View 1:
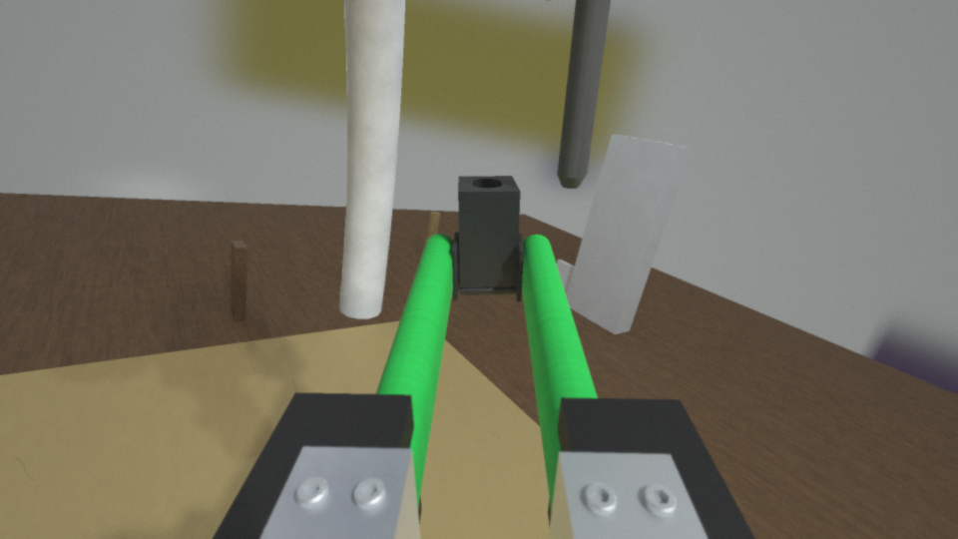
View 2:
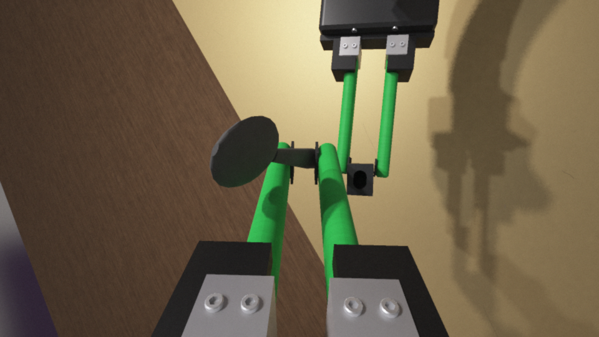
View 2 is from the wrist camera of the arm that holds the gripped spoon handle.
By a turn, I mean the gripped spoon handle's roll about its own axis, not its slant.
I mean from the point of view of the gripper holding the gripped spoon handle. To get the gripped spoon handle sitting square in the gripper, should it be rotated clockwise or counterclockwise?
Counterclockwise
